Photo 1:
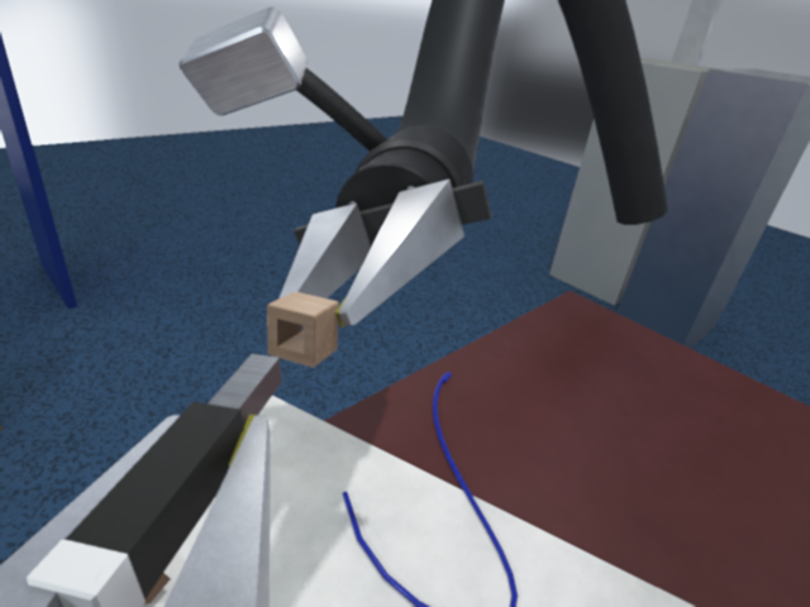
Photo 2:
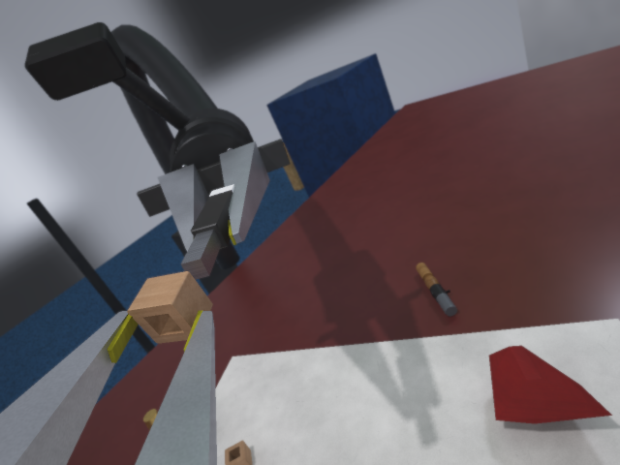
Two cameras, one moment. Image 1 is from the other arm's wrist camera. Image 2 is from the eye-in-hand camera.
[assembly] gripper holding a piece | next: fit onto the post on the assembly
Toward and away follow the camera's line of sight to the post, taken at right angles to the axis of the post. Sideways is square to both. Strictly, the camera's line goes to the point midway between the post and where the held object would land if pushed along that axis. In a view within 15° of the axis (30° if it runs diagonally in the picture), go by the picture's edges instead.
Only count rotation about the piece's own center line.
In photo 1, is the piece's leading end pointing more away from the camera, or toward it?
toward

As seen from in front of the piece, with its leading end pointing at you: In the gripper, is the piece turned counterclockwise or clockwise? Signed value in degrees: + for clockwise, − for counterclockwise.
+20

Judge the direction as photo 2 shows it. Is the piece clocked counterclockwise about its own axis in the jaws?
yes

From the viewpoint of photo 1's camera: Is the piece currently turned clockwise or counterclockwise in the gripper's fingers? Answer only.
clockwise
